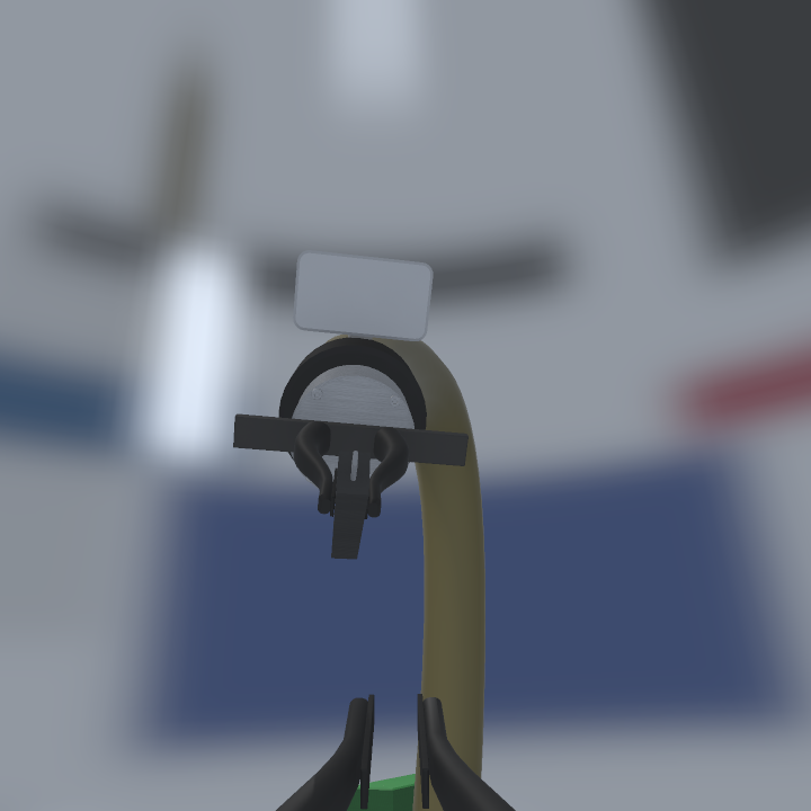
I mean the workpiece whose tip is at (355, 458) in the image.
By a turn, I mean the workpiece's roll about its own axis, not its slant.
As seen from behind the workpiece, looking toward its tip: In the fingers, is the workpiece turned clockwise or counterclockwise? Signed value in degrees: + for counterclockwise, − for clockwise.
-1
